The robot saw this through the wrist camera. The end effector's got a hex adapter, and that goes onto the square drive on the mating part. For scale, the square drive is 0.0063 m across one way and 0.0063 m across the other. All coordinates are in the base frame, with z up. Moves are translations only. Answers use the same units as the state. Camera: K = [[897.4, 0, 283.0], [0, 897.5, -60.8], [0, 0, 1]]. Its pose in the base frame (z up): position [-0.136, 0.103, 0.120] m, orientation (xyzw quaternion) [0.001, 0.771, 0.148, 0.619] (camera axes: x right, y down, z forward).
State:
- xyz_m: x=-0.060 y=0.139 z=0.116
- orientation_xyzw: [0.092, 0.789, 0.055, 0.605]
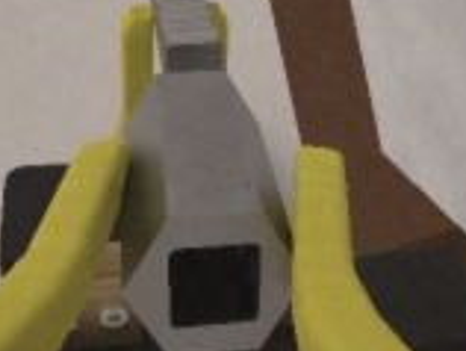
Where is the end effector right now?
x=-0.060 y=0.139 z=0.116
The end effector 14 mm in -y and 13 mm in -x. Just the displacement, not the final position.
x=-0.013 y=-0.014 z=0.000
